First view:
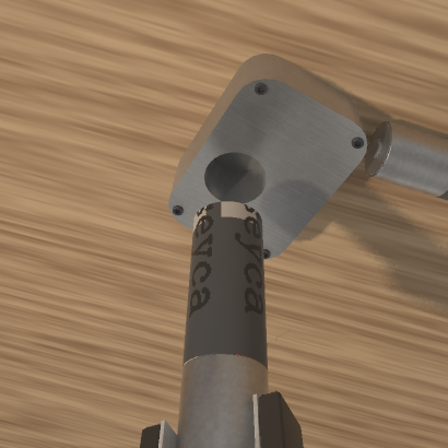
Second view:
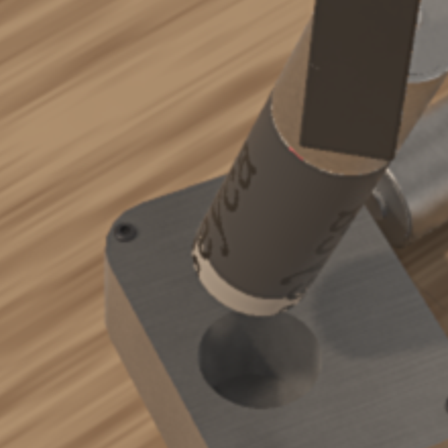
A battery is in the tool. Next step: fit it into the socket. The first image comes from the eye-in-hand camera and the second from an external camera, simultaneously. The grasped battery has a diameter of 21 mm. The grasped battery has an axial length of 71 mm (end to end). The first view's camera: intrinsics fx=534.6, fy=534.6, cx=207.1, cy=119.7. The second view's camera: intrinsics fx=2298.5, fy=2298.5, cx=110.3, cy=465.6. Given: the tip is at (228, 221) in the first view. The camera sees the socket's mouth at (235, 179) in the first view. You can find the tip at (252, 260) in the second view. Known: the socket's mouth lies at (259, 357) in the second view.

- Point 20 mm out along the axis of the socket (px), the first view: (232, 214)
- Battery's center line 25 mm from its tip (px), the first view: (226, 297)
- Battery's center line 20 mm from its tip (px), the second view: (288, 199)
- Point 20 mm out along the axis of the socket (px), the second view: (266, 289)
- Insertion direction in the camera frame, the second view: [0.00, 0.53, 0.85]
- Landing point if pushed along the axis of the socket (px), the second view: (244, 354)
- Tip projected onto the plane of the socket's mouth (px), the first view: (232, 172)
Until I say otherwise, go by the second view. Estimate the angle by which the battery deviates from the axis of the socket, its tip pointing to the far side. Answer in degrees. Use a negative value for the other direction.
6
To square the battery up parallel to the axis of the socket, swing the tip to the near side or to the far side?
Near side
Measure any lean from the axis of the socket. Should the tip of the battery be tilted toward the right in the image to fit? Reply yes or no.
yes
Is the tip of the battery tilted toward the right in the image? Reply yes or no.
no
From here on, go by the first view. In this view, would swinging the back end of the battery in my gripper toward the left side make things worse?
No
